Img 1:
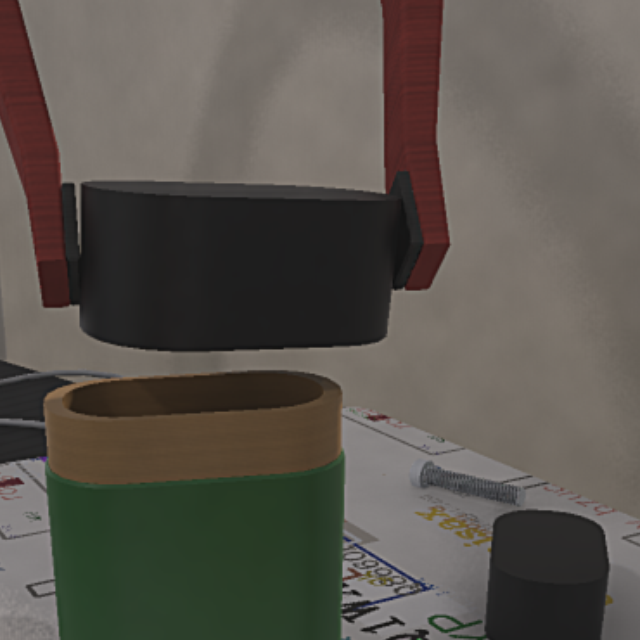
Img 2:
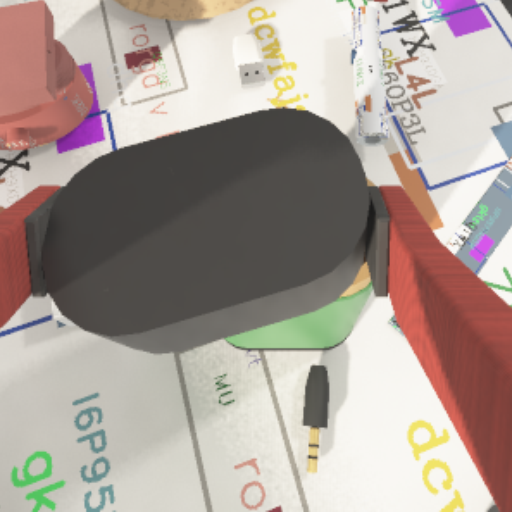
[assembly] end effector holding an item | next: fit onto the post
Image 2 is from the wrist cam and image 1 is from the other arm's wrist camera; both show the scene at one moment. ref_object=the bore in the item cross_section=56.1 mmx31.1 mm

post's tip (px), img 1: (193, 393)
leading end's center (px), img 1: (235, 330)
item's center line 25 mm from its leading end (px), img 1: (244, 195)
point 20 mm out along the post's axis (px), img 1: (189, 285)
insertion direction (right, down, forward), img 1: [0.03, 0.93, 0.36]
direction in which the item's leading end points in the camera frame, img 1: [-0.05, 0.94, 0.35]
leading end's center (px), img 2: (231, 249)
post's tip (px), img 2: (276, 223)
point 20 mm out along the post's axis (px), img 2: (273, 193)
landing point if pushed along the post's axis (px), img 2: (235, 260)
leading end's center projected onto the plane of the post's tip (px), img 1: (236, 378)
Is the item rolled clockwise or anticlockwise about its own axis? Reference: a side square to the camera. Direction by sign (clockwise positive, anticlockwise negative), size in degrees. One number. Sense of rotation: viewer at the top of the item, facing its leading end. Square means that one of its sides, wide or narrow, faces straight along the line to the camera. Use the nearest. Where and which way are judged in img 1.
-24
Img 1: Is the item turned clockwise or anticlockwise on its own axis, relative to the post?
anticlockwise
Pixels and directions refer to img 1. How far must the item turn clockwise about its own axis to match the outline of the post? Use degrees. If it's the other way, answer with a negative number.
15
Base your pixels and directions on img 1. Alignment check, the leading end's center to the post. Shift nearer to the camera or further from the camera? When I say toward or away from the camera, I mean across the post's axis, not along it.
nearer
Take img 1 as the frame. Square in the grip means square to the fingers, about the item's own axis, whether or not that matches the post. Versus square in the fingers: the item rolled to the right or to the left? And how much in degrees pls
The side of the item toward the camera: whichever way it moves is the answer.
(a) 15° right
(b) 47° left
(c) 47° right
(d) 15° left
a
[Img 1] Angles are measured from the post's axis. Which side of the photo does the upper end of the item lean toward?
The right.
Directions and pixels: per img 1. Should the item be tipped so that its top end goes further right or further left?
left
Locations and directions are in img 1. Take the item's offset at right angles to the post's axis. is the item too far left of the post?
no
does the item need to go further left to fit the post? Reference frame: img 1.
yes
